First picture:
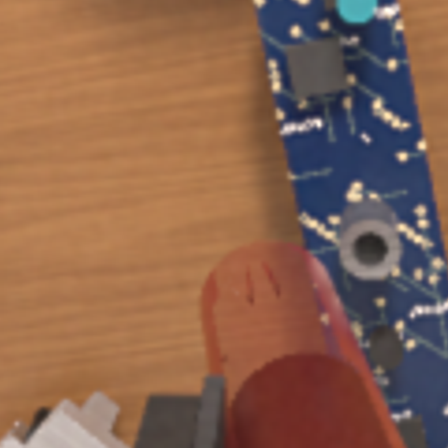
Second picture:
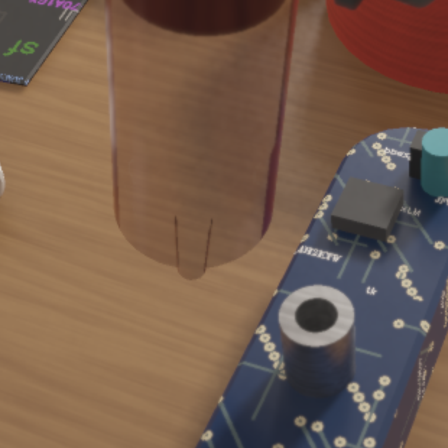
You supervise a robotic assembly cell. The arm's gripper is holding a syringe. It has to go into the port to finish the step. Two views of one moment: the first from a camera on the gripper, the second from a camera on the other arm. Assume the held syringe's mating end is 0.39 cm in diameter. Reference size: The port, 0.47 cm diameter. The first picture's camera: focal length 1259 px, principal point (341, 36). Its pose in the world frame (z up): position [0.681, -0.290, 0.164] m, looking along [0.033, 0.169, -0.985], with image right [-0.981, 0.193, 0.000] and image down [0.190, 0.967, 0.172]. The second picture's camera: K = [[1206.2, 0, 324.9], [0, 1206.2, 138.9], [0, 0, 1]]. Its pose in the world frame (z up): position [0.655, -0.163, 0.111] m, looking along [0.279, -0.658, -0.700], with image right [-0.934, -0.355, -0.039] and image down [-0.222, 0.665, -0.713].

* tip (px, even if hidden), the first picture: (257, 271)
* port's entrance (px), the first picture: (370, 249)
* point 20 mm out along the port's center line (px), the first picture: (374, 308)
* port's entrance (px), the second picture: (316, 315)
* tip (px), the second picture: (191, 268)
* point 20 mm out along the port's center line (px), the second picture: (307, 186)
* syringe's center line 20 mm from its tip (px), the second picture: (196, 150)
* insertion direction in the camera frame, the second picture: [0.04, 0.71, 0.70]
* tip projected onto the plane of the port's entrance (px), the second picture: (193, 277)
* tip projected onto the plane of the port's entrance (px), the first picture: (258, 267)
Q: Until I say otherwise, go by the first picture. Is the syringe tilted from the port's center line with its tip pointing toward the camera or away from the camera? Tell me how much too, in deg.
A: away, 1.0 deg
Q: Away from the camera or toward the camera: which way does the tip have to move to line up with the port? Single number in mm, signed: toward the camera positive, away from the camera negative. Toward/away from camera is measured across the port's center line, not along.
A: +3.3
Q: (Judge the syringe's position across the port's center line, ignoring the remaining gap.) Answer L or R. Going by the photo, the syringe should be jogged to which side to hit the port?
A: R
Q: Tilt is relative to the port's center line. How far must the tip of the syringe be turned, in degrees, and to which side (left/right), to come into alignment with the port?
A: 9.5 degrees, right
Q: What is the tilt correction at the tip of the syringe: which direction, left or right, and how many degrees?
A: Right, 9.5°
